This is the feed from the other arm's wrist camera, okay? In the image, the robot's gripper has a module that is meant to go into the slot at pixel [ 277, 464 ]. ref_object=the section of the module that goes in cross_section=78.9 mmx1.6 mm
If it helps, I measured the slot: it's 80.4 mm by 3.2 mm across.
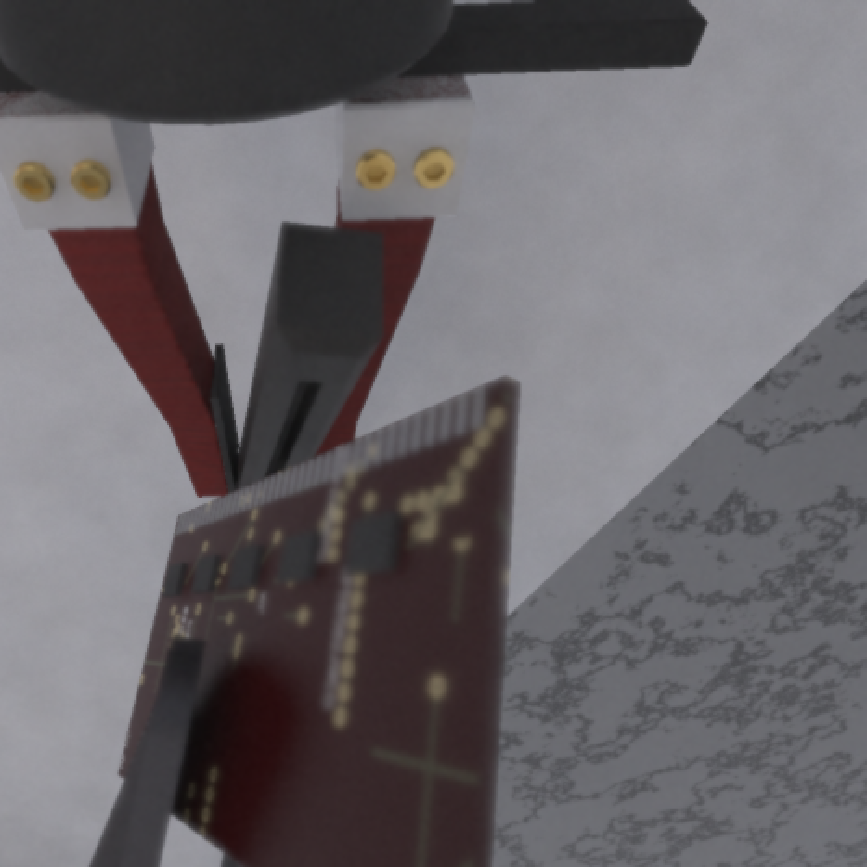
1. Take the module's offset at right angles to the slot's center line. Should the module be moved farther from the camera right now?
Yes

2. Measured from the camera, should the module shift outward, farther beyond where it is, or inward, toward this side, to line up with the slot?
Outward

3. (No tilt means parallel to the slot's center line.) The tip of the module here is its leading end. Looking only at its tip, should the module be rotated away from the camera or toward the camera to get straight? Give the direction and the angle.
Toward the camera, 3°

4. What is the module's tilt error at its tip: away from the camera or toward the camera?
The tip is off by 3° away from the camera.

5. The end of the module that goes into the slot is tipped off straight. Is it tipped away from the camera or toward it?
away

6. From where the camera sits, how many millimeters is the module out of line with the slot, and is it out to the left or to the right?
1 mm, to the right

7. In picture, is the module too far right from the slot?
Yes

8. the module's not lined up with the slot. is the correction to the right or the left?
to the left

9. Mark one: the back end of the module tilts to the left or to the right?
left

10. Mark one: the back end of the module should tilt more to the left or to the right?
right

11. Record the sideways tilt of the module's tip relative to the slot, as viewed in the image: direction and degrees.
Right, 7°
